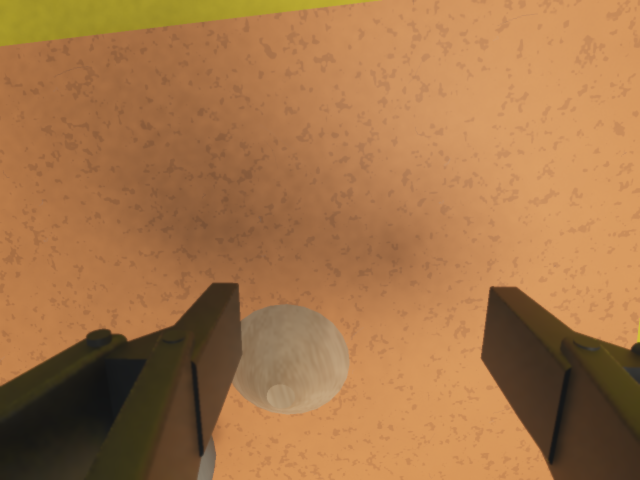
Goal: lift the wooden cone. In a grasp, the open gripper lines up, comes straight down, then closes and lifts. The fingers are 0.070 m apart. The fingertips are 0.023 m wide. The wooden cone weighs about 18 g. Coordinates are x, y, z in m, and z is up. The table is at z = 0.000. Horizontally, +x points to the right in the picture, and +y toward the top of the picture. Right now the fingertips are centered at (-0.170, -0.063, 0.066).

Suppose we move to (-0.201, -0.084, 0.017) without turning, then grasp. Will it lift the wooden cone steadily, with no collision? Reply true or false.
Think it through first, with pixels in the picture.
Open fingertips: (193, 310) and (362, 312)
Their height above the table: 0.017 m
Way in: clear.
Between the pads: nothing. They close 0.009 m to the side of it.
Answer: false
